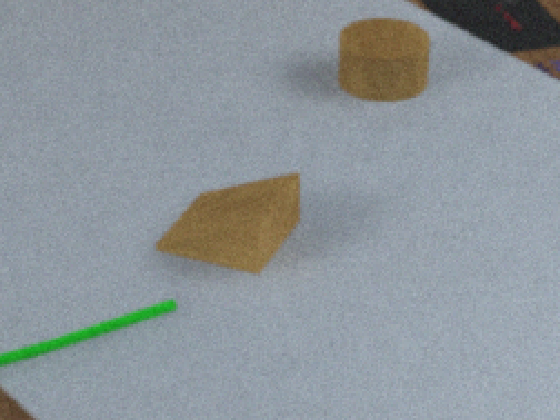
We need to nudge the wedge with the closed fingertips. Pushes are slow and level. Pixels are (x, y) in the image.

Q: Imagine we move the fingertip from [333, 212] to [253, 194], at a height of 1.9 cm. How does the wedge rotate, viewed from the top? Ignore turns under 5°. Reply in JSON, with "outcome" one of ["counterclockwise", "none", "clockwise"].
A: {"outcome": "counterclockwise"}
